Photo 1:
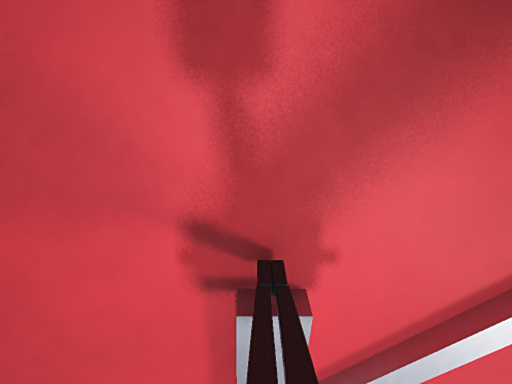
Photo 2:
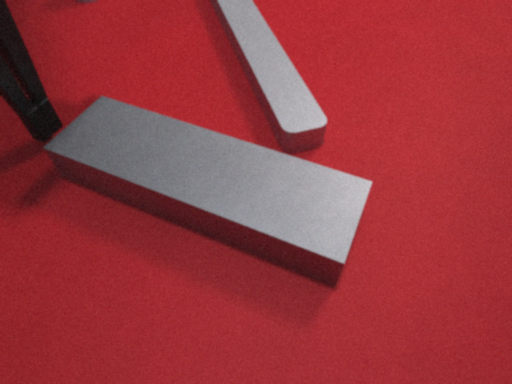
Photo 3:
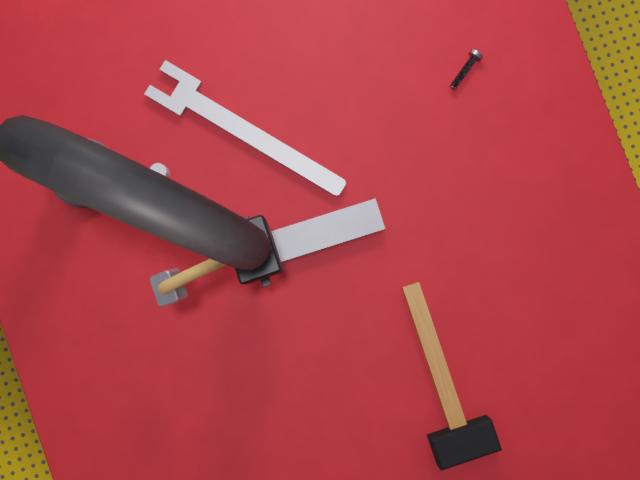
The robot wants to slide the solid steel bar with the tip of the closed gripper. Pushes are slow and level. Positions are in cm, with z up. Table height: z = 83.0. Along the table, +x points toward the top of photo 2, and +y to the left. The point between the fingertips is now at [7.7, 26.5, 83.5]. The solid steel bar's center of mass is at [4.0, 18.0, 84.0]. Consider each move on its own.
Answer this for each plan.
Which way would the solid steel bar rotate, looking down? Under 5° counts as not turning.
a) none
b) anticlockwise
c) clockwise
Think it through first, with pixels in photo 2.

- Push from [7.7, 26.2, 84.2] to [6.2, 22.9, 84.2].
Center of mass: [203, 178]
Path: [50, 122] to [106, 142]
The line of the push goes through the center of mass.
That leaves almost no lever to turn it.
Answer: a

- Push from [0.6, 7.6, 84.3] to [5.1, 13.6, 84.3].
Center of mass: [203, 178]
Path: [461, 239] to [297, 156]
Looking along the push, its line passes 3.4 cm right of the center of mass.
Pushing on the right turns it counterclockwise.
Answer: b
